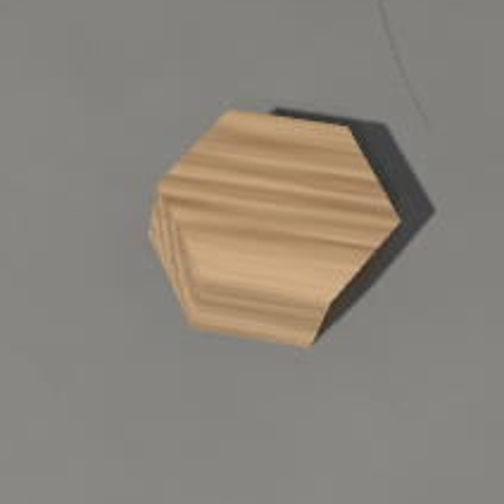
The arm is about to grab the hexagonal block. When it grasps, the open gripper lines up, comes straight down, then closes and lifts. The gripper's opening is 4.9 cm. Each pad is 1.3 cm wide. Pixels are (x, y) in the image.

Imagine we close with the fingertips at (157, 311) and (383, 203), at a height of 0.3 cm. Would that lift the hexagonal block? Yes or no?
Yes
